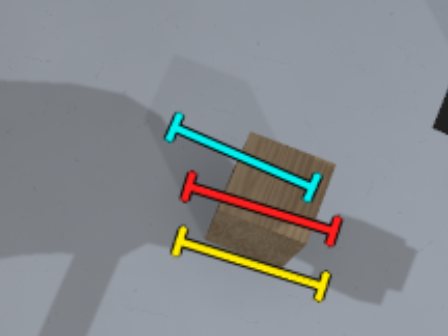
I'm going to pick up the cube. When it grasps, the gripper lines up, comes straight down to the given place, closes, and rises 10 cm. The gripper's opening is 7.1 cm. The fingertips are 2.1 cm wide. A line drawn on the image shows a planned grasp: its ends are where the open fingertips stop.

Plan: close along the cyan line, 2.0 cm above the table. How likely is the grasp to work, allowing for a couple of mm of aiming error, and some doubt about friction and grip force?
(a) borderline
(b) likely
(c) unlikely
c
